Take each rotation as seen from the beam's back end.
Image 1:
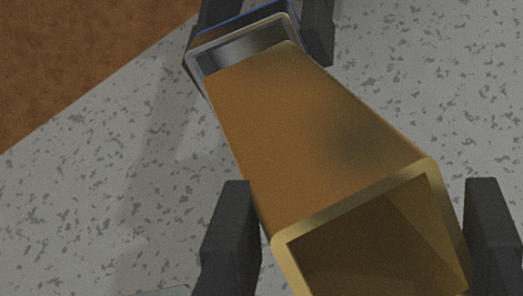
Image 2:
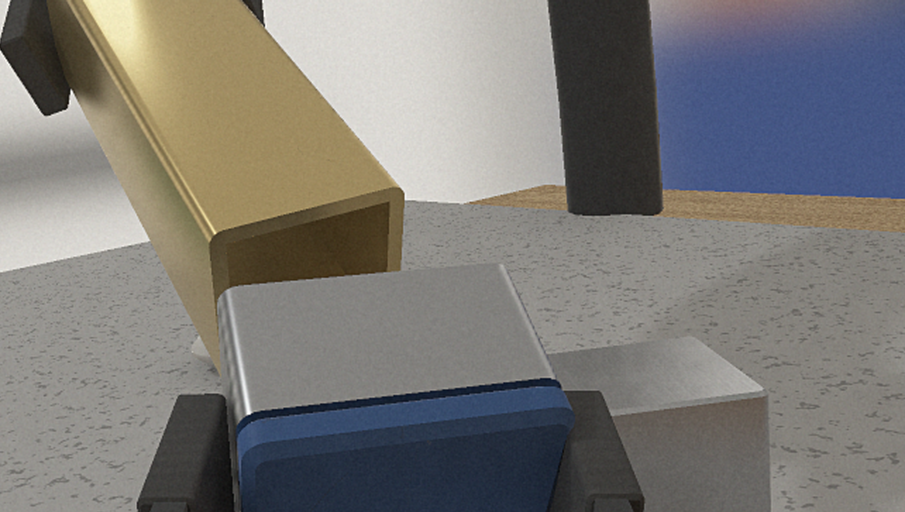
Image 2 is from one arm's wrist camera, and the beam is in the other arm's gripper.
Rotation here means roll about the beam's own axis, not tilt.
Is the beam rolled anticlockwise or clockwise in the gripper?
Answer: anticlockwise
